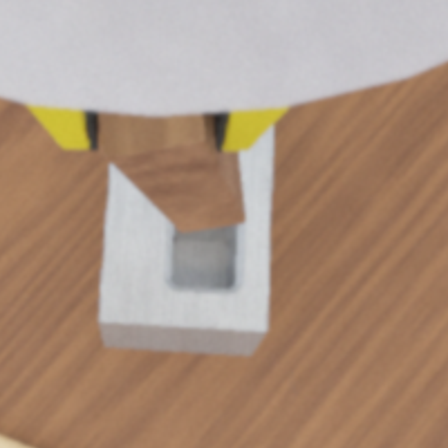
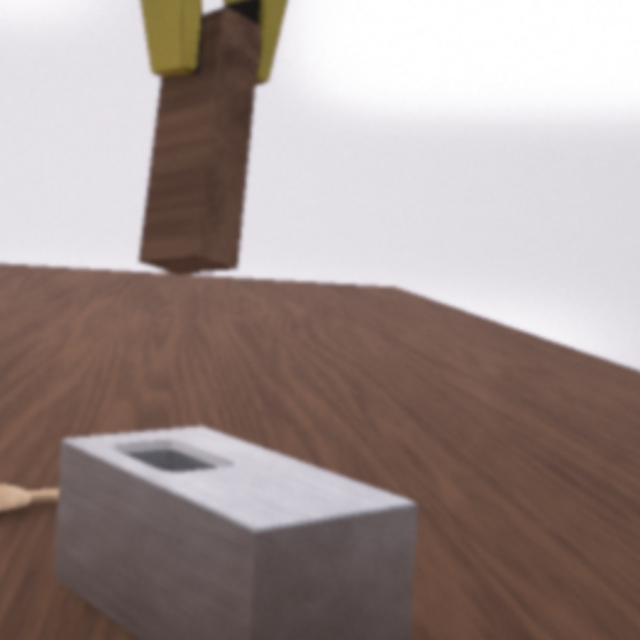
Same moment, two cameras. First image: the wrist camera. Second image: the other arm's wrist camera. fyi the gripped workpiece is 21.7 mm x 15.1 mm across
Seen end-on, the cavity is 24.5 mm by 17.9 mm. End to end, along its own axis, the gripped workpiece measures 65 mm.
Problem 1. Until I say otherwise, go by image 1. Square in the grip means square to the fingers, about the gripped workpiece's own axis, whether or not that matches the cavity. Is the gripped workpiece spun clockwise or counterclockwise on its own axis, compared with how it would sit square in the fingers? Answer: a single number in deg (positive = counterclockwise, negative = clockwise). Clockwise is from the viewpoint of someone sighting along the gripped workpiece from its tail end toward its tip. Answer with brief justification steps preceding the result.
Across its tip, its midline runs from x=173, y=185 to x=241, y=174
Square in the fingers, that would run from x=173, y=181 to x=242, y=178
So it's rolled about 7° counterclockwise
So: +7
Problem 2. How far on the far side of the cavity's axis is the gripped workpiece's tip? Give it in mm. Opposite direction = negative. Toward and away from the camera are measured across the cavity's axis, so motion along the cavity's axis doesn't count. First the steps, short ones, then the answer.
Image 1: tip at x=207, y=180, cavity at x=205, y=243
Image 2: tip at x=187, y=265, cavity at x=171, y=454
Let g be the gap along the axis, d the offset away from image 1's camera, and s the offset to the right in image 1
s ≈ -2.5 mm
In image 1 it looks 13.6 mm out along the axis: 0.32 g + 0.95 d + 0.02 s = 13.6
In image 2 it looks 46.0 mm out along the axis: 0.97 g - 0.21 d - 0.11 s = 46.0
Solving: g = 46.8 mm, d = -1.4 mm
So: -1.4
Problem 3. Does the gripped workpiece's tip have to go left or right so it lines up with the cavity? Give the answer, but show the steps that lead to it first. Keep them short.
Tip at x=207, y=180, cavity at x=205, y=243
Gap along the axis ≈ 46.7 mm
Pushed straight in, it lands at x=195, y=246
Its miss has a component of 9.2 px left
Scale that way ≈ 3.64 px/mm
Offset = 9.2 / 3.64 = 2.5 mm
So: right
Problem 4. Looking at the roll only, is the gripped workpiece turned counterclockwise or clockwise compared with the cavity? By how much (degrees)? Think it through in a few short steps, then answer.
Across its tip, its midline runs from x=173, y=185 to x=241, y=174
Matched to the cavity, that would run from x=173, y=180 to x=242, y=179
So it's rolled about 8° counterclockwise
So: 8° counterclockwise
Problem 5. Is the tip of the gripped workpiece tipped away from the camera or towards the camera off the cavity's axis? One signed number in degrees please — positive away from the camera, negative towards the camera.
+12
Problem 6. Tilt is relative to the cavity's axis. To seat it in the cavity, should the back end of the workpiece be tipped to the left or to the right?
right
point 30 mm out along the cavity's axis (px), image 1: x=214, y=203
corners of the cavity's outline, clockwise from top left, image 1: x=175, y=199, x=239, y=203, x=236, y=288, x=170, y=284
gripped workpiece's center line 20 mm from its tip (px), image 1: x=193, y=156
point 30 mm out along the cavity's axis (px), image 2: x=177, y=333
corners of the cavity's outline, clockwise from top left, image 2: x=114, y=446, x=171, y=440, x=230, y=463, x=170, y=471
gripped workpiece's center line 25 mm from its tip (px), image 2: x=197, y=170
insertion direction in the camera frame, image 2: [-0.05, 1.00, 0.00]
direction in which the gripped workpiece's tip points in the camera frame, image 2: [-0.13, 0.96, -0.25]
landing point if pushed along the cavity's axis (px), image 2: x=177, y=452
